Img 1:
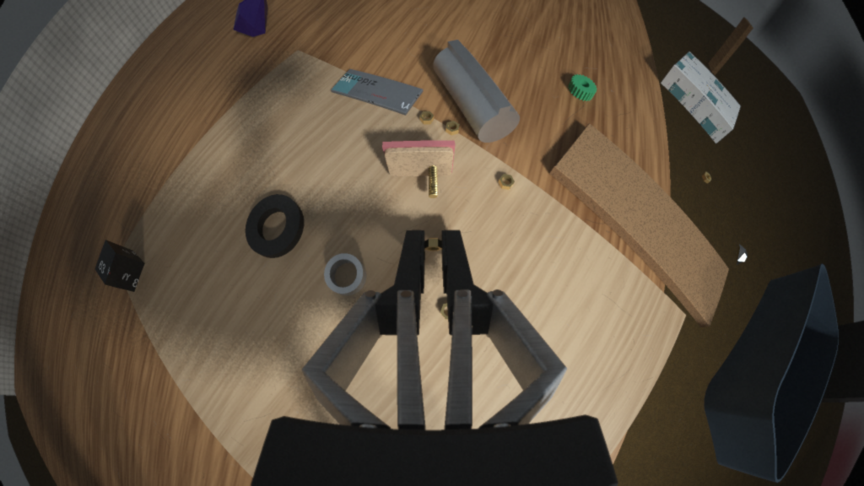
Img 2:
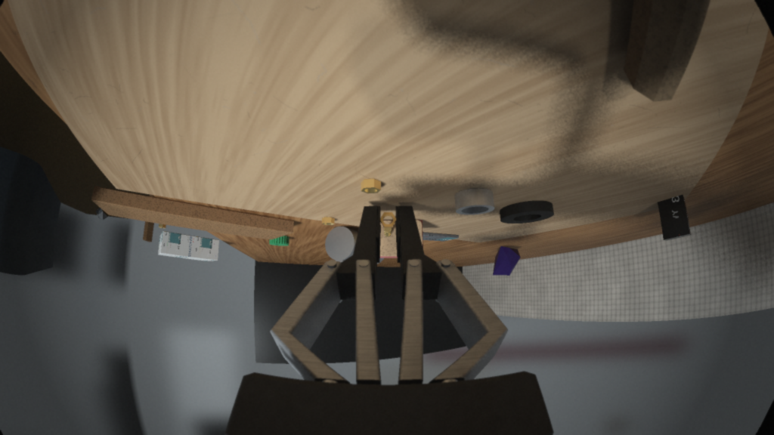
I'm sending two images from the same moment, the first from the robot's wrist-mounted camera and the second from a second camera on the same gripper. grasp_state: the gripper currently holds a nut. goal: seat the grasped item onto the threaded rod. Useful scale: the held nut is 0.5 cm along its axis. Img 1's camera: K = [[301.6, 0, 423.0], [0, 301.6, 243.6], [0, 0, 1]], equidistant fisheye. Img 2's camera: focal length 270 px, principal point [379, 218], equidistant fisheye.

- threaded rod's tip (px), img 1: [433, 196]
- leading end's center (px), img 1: [433, 240]
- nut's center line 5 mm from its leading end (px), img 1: [433, 248]
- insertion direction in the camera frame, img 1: [0.00, -0.96, 0.28]
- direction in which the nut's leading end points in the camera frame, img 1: [0.00, -0.96, 0.28]
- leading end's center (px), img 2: [388, 220]
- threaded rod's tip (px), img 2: [387, 228]
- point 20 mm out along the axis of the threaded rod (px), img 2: [387, 223]
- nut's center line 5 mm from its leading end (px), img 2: [388, 219]
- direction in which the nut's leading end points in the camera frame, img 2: [0.03, 0.22, 0.97]
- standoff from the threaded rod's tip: 29.3 mm
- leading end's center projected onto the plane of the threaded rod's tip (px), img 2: [388, 228]
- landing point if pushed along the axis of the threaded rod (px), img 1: [432, 196]
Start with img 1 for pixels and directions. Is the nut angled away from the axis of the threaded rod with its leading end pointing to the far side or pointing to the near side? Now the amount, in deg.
0.0°
